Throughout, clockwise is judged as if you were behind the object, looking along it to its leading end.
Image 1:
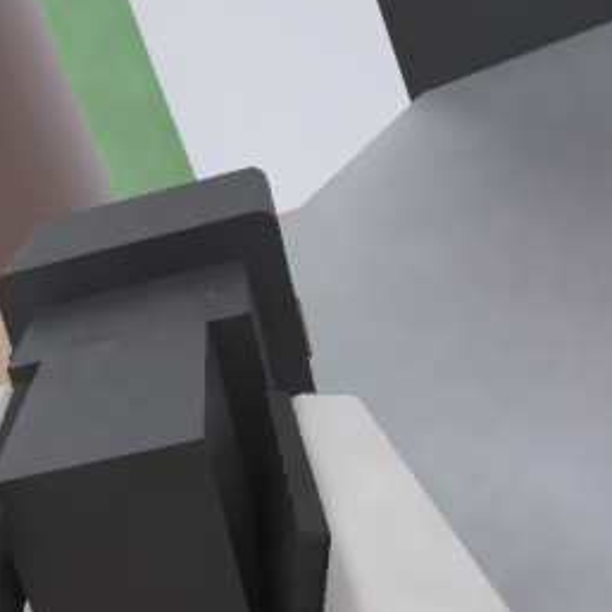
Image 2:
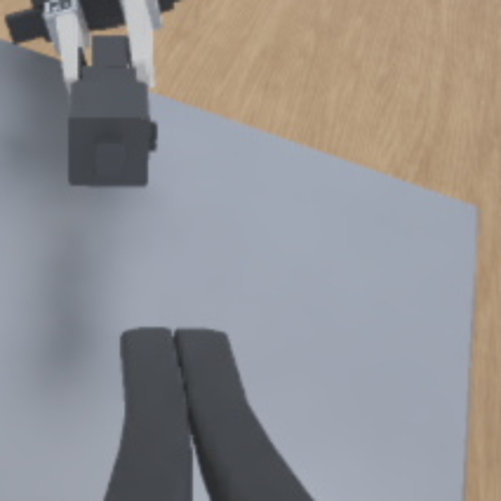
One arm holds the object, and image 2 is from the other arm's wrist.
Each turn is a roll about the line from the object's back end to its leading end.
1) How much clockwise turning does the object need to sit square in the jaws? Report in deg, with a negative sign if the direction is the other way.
+16

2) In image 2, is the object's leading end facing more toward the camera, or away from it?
toward

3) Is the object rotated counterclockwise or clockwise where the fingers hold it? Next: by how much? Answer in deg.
16 degrees counterclockwise
